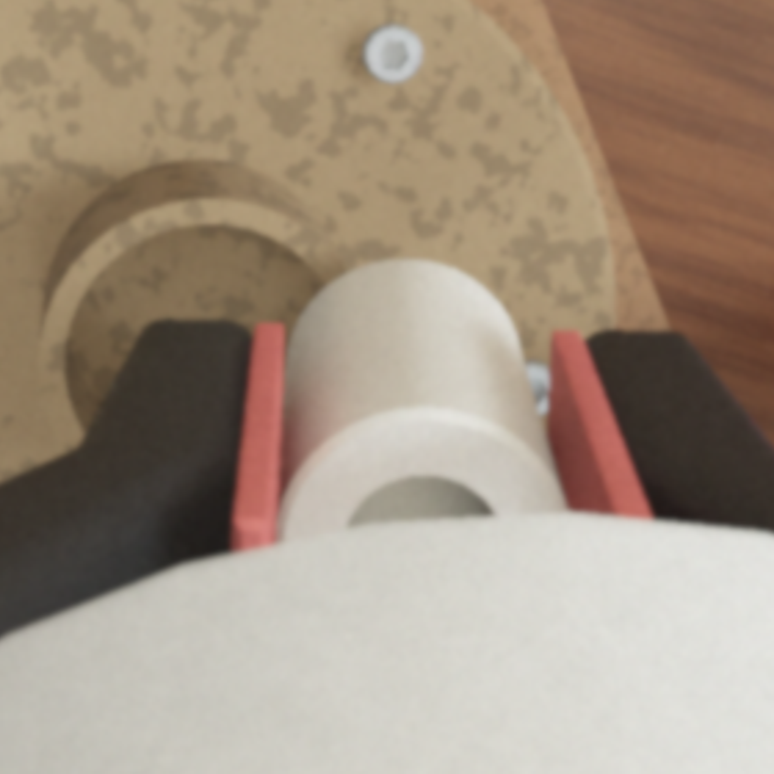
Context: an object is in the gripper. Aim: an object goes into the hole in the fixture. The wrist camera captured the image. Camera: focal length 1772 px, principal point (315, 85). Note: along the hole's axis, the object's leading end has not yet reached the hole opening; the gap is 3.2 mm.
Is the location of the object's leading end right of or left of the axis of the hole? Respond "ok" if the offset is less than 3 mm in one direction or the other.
right
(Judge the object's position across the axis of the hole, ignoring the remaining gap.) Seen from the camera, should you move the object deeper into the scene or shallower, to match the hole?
Shallower
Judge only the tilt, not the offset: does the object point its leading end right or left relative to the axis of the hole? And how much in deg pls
8 degrees right
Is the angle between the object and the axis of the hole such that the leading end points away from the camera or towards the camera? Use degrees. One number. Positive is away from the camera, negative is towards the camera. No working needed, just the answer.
-1
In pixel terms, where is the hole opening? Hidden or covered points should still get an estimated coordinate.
(206, 361)
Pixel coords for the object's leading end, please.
(403, 371)
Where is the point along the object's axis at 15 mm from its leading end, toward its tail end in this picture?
(412, 454)
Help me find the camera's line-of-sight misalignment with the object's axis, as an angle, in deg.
22
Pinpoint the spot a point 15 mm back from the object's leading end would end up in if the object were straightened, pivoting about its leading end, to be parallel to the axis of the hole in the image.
(441, 442)
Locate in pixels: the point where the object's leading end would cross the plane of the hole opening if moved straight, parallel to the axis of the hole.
(396, 358)
